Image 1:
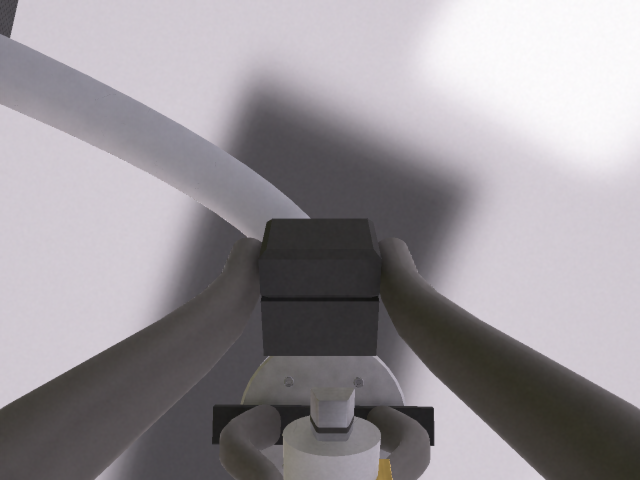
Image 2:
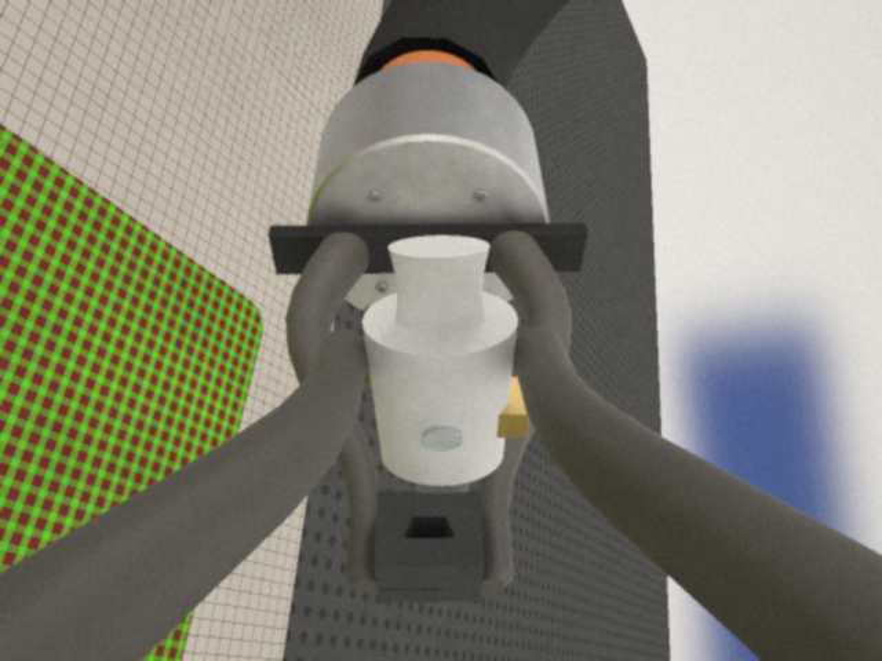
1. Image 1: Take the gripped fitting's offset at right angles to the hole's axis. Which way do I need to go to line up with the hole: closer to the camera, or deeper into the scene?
Deeper into the scene.
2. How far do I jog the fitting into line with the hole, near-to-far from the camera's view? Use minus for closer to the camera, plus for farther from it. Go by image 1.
+3 mm
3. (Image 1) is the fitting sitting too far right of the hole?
yes
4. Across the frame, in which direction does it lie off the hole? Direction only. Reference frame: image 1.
right
